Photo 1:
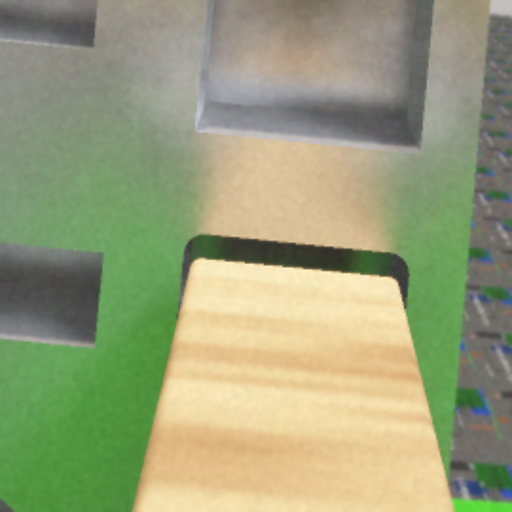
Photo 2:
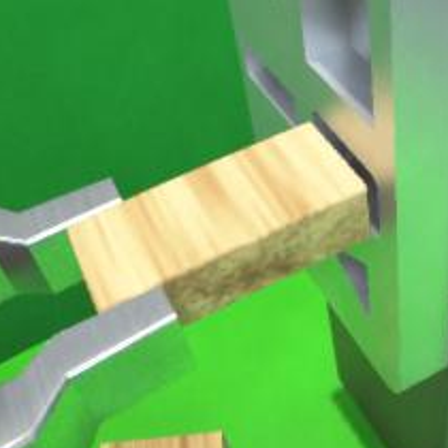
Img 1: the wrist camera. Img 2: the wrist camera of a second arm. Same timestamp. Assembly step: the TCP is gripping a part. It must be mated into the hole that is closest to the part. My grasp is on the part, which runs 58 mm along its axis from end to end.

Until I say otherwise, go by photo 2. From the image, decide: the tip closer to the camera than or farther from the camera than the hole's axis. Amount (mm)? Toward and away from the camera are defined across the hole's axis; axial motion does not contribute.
1 mm farther

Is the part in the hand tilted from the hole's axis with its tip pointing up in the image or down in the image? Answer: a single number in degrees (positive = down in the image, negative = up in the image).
0

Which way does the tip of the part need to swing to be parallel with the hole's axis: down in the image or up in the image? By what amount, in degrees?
0 degrees

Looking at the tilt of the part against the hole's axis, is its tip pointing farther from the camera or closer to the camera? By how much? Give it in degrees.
0 degrees

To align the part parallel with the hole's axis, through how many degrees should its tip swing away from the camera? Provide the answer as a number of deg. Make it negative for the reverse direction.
0

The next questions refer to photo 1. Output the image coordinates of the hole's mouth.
(290, 319)

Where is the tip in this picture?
(289, 333)

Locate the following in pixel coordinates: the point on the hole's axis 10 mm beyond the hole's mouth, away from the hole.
(290, 380)

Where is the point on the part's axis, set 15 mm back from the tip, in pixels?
(288, 435)

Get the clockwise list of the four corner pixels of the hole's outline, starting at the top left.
(185, 232), (411, 254), (397, 408), (170, 385)

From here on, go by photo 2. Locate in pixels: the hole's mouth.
(345, 174)

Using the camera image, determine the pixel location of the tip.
(339, 178)

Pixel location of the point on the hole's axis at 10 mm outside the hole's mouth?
(305, 191)

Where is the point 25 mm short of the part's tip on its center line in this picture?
(236, 224)

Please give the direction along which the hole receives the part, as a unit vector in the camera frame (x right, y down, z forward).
[0.86, -0.41, 0.31]

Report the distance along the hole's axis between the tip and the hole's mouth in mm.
1 mm

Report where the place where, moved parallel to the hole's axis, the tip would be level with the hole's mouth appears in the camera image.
(345, 176)

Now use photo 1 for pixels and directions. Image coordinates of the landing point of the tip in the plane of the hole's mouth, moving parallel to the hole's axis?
(289, 325)
